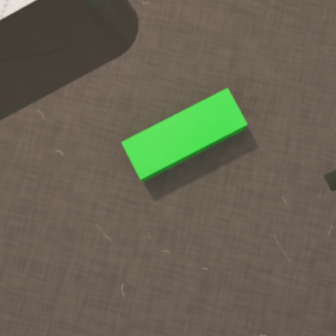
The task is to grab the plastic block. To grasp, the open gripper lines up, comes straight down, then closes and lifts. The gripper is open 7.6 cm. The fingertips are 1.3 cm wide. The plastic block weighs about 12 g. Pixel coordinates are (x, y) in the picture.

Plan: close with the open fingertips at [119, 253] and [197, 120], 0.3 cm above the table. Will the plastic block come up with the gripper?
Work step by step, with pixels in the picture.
Way in: a finger hits the plastic block at [188, 111].
Answer: No.
